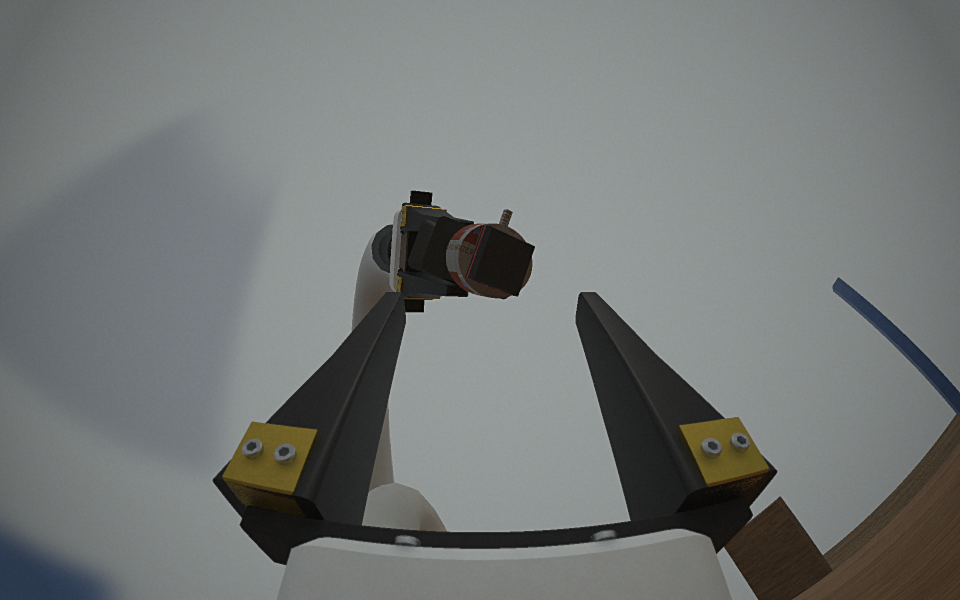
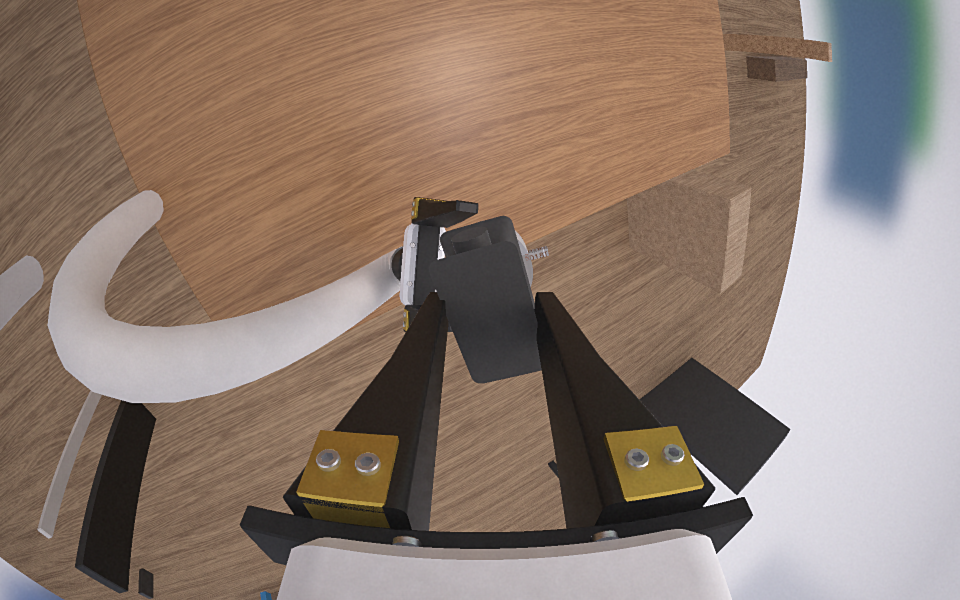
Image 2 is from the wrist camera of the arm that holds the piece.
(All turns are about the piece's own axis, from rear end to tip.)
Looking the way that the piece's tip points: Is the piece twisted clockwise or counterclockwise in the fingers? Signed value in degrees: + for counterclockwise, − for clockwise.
+17
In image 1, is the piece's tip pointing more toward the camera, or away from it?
toward
